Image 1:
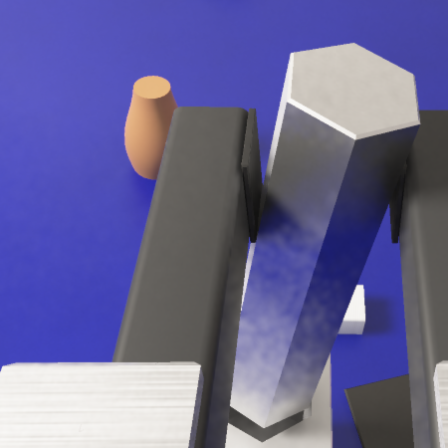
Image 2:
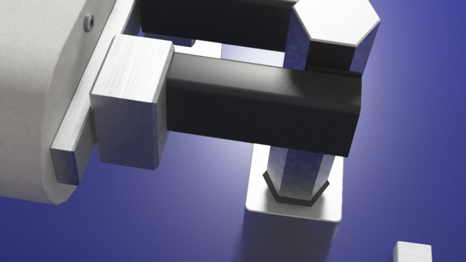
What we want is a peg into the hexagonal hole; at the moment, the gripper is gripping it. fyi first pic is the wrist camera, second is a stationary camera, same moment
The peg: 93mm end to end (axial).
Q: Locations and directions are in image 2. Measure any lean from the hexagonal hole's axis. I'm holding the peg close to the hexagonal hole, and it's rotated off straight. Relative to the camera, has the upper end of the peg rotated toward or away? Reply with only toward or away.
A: toward
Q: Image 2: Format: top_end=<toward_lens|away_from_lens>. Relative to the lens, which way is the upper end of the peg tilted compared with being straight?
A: top_end=toward_lens
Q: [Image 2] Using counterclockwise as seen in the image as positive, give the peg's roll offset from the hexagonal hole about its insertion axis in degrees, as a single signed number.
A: -2
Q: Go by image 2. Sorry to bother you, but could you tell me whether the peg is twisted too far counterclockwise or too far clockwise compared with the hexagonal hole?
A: Clockwise
